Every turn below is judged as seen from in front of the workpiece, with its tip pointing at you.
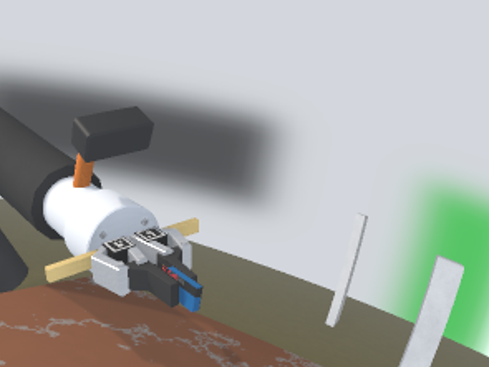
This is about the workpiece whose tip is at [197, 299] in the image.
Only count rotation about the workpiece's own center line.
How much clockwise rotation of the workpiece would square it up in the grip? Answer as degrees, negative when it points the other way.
-10
